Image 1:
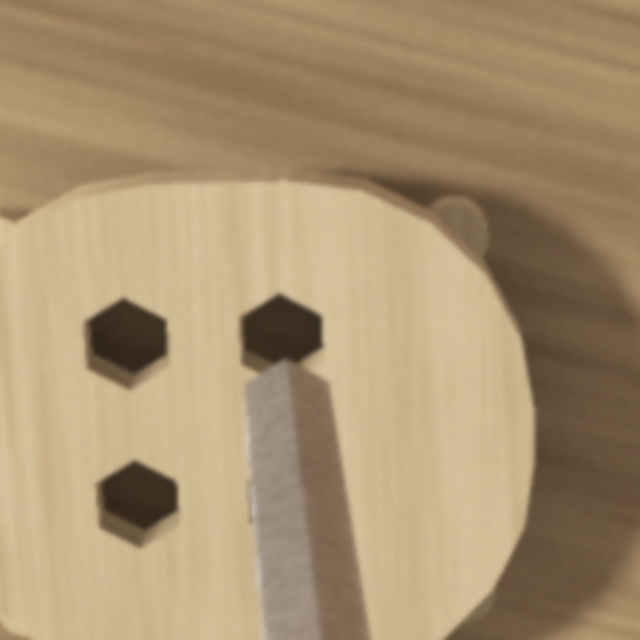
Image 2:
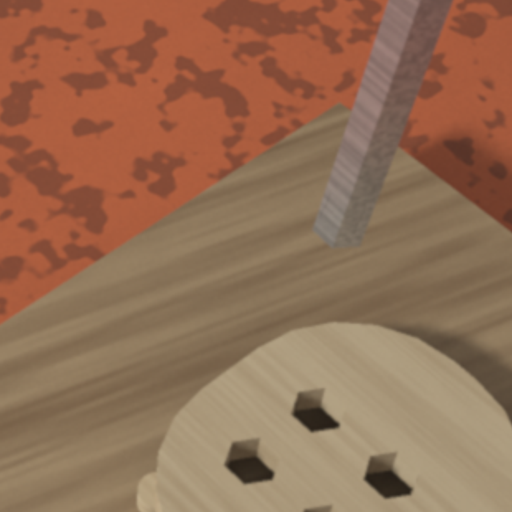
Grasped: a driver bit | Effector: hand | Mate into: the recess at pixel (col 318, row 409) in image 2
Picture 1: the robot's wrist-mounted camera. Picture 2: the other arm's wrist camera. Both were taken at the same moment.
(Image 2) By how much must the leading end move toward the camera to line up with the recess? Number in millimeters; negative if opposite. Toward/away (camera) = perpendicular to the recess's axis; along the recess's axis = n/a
3.3
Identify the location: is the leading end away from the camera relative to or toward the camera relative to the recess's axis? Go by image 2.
away
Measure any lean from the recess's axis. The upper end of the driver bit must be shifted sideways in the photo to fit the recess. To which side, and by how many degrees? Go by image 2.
Left, 4.8°
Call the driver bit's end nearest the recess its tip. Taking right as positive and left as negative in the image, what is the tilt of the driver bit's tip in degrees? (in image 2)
-4.8°
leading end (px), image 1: [287, 403]
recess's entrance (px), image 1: [281, 340]
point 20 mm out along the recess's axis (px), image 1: [272, 420]
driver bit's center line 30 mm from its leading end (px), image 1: [309, 591]
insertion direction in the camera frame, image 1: [-0.04, -0.40, 0.92]
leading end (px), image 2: [338, 230]
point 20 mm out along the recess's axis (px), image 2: [342, 310]
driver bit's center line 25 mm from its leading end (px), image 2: [401, 53]
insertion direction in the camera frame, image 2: [-0.02, 0.56, 0.83]
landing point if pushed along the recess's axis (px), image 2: [304, 384]
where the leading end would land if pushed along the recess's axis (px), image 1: [298, 288]
